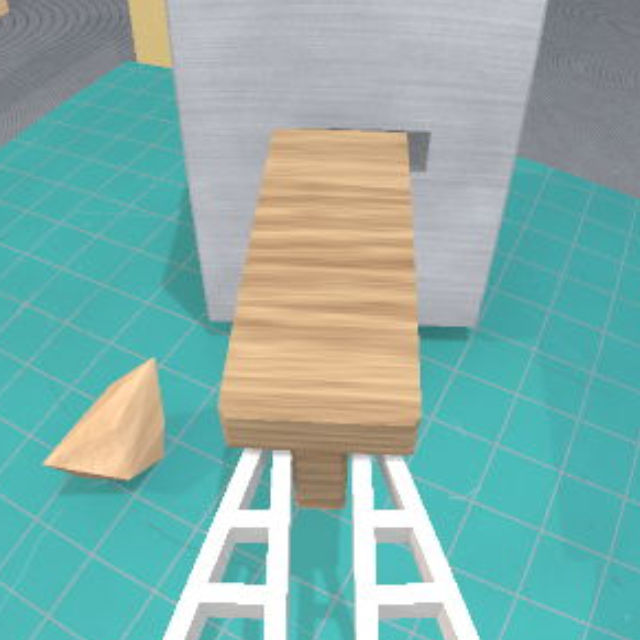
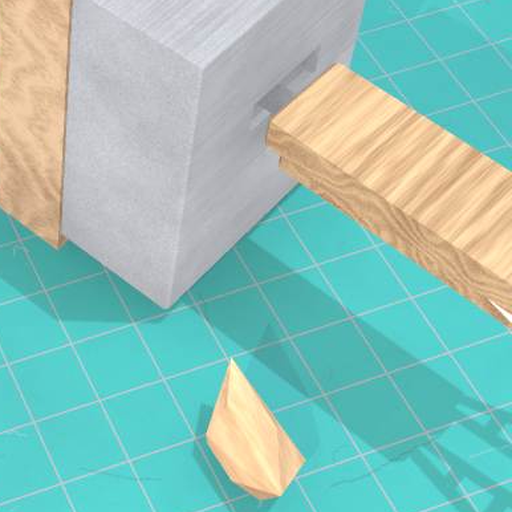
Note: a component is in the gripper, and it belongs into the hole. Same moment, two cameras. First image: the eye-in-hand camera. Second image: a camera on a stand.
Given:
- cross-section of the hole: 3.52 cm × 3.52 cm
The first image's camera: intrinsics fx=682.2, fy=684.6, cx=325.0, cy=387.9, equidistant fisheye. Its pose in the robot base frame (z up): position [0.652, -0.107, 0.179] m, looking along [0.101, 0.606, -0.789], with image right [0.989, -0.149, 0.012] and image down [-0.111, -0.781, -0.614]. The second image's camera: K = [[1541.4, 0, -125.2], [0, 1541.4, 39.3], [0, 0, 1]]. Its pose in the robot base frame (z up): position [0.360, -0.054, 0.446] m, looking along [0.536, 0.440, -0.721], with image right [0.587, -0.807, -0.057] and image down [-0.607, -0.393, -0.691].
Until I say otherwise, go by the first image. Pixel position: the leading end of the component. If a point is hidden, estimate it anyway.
(339, 180)
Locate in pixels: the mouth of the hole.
(362, 182)
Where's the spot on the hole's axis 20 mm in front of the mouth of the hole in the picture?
(363, 225)
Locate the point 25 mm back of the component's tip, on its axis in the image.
(335, 241)
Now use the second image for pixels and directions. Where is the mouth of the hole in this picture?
(280, 111)
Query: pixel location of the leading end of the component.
(293, 123)
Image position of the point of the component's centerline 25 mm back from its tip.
(360, 169)
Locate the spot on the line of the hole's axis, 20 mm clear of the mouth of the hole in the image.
(333, 144)
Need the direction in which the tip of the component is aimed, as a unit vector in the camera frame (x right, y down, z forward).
[-0.67, -0.52, 0.53]
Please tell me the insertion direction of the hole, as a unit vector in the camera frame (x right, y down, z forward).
[-0.70, -0.49, 0.53]
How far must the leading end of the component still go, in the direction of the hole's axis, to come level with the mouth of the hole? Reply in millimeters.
9 mm
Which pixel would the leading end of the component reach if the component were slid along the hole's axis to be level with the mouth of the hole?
(270, 109)
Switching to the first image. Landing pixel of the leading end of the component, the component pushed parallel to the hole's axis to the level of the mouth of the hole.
(339, 163)
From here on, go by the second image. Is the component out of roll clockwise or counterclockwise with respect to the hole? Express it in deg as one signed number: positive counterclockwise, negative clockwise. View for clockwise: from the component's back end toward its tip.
1
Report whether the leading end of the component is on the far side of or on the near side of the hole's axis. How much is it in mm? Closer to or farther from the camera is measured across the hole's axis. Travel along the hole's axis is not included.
9 mm to the near side
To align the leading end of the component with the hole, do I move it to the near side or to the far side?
far side
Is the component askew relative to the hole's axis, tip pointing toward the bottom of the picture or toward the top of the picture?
up
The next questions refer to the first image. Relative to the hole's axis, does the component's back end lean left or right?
left
